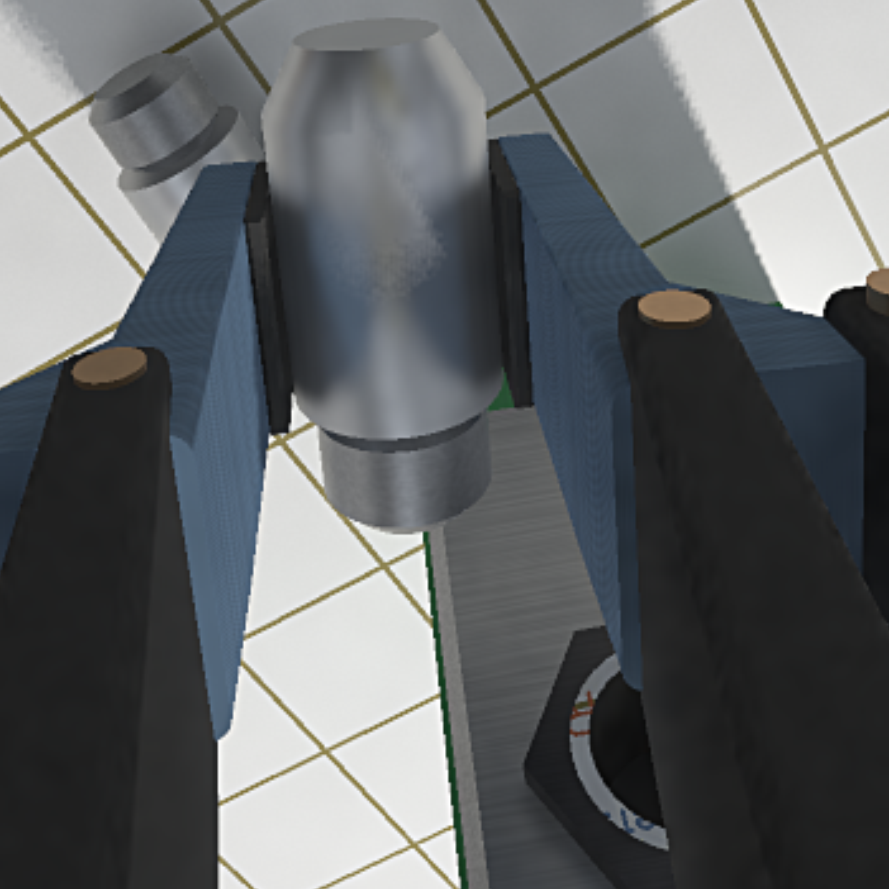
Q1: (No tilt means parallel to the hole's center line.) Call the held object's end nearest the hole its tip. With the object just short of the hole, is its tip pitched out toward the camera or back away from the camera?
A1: Out toward the camera

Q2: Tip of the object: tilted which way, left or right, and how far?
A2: 4° to the left

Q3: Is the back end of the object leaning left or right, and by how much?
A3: Right, 4°

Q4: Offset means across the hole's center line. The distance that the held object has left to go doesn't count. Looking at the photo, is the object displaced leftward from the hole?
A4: Yes

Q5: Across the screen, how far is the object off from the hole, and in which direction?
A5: 24 mm to the left

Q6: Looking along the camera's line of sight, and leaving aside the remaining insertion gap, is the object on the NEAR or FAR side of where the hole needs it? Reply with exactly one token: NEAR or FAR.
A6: FAR

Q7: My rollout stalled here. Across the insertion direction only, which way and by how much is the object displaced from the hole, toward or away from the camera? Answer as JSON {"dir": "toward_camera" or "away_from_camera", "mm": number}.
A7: {"dir": "away_from_camera", "mm": 19}
